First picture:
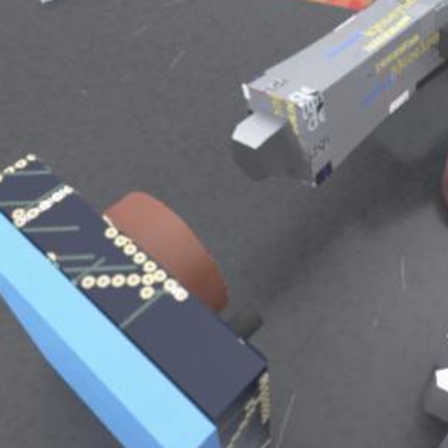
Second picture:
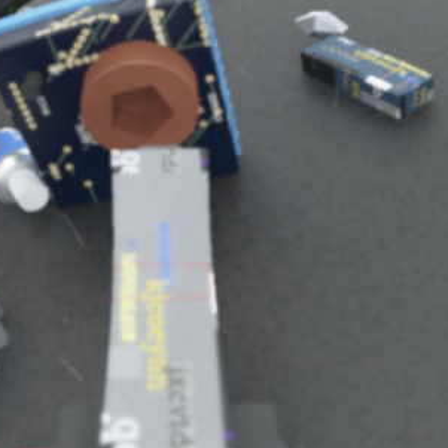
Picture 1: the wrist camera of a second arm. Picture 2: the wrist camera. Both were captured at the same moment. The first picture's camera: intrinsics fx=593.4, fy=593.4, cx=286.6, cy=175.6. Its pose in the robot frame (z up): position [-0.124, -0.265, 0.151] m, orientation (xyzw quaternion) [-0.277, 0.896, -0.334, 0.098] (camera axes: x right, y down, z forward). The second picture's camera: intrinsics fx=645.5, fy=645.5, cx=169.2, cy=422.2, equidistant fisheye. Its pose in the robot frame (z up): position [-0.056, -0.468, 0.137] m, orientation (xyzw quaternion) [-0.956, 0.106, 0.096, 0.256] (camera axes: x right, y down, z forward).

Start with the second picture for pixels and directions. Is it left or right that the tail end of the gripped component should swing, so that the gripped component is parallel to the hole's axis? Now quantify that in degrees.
0°

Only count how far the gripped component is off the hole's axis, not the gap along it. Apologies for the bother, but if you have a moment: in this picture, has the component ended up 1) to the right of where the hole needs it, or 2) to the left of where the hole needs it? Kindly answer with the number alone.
1

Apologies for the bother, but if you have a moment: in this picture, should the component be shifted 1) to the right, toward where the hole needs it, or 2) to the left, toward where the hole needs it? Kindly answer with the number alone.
2

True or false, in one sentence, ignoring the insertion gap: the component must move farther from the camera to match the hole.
True, it must move farther from the camera.

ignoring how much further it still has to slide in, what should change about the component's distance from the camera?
make it farther

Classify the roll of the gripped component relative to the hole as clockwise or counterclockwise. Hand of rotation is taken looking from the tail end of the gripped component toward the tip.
Clockwise
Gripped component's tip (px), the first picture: (248, 161)
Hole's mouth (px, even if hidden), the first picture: (177, 251)
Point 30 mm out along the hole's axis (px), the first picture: (270, 175)
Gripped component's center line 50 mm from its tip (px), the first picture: (370, 66)
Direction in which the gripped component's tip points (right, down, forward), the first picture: [-0.67, 0.56, -0.49]
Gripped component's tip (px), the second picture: (160, 163)
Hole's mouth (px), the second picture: (139, 111)
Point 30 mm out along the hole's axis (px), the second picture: (138, 178)
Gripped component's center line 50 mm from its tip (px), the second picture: (164, 326)
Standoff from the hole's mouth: 28.4 mm
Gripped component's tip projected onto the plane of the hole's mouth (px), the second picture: (158, 101)
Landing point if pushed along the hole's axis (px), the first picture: (159, 231)
